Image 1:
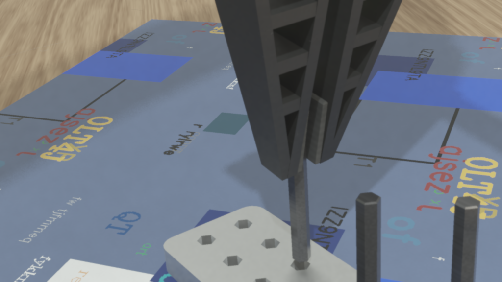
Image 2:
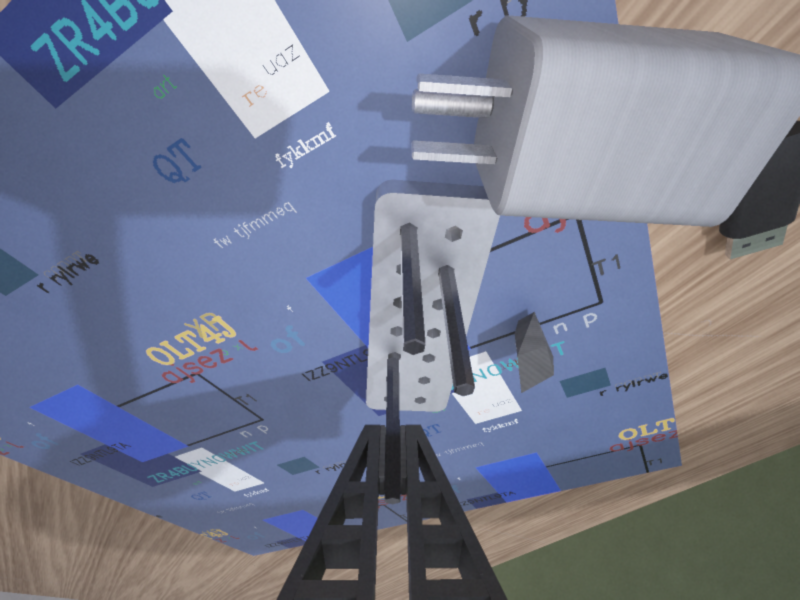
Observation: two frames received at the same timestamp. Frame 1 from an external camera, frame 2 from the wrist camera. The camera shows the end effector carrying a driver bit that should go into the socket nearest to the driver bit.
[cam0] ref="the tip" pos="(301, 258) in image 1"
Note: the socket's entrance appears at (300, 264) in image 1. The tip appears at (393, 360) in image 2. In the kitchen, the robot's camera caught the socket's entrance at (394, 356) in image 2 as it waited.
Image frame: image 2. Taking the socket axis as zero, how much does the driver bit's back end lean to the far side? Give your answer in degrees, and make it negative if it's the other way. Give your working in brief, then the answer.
If it were straight, the driver bit would be seen about 50° from end-on
It's seen about 50° from end-on
Its back end leans 50 - 50 = 0°
So: 0
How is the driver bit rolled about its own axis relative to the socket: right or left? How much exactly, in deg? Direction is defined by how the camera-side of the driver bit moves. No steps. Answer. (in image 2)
Left, 4°
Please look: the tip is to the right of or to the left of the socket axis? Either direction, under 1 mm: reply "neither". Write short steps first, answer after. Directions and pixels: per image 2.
Tip at (393, 360), socket at (394, 356)
Gap along the axis ≈ 2.0 mm
Pushed straight in, it lands at (393, 356)
Its miss has a component of 1.4 px left
Scale that way ≈ 2.67 px/mm
Offset = 1.4 / 2.67 = 0.5 mm
So: neither
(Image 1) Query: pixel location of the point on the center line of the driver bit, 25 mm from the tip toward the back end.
(297, 176)
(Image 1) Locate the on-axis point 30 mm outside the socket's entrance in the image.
(295, 167)
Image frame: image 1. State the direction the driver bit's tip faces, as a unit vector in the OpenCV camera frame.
[0.07, 0.90, 0.43]
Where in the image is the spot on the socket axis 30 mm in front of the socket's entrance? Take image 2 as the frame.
(394, 429)
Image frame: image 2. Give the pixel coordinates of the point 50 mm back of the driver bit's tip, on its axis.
(392, 500)
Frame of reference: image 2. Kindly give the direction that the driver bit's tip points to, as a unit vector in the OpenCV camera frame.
[-0.01, -0.67, 0.75]
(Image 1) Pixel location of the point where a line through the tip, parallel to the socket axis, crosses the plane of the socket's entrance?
(302, 264)
